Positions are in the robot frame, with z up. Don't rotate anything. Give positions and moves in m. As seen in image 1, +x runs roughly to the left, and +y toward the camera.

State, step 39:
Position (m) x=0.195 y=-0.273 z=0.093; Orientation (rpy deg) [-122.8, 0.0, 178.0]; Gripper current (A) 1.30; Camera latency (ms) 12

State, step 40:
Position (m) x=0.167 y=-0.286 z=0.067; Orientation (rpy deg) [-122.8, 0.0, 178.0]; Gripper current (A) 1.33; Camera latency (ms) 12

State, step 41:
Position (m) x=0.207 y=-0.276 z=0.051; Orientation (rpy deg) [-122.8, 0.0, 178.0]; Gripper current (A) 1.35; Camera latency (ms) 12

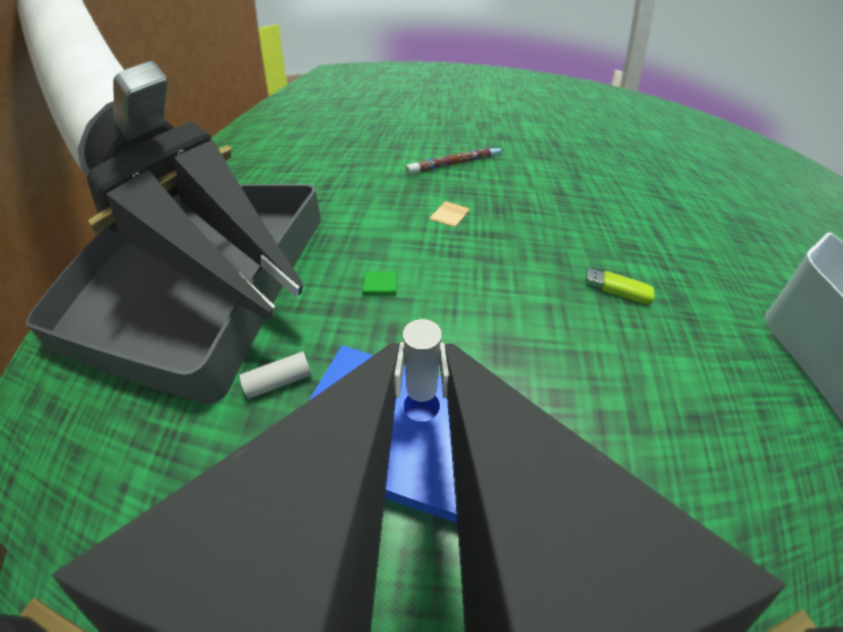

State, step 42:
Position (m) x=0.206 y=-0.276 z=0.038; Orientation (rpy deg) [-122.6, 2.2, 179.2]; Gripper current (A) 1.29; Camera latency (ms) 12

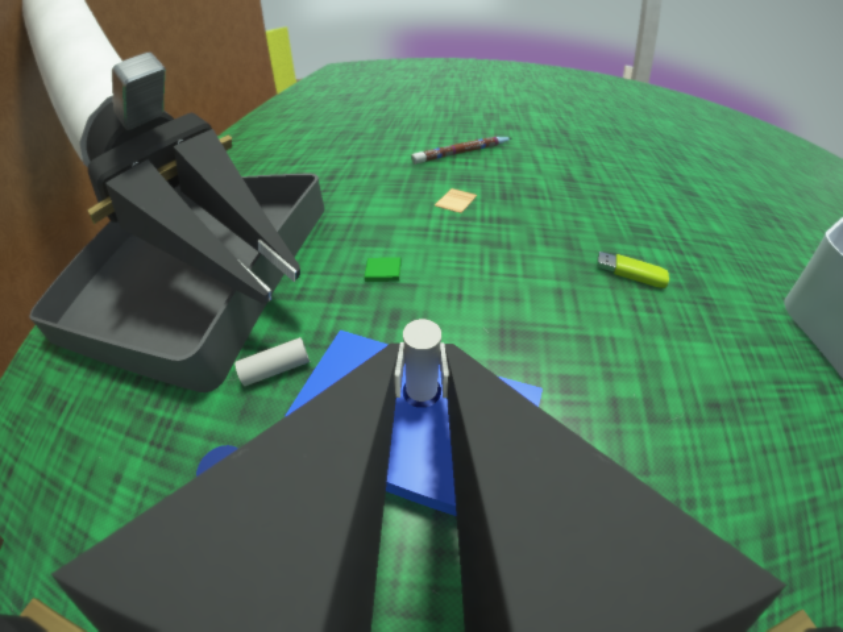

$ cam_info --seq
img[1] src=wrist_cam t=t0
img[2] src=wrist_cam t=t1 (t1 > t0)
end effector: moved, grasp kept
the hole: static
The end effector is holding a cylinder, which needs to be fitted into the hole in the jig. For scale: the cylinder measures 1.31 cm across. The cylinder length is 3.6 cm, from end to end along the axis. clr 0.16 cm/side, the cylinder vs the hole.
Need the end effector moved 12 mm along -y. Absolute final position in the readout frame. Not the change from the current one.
x=0.206 y=-0.288 z=0.038
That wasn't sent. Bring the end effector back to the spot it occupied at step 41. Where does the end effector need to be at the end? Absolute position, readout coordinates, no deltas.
x=0.207 y=-0.276 z=0.051
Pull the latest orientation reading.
[-122.6, 2.2, 179.2]
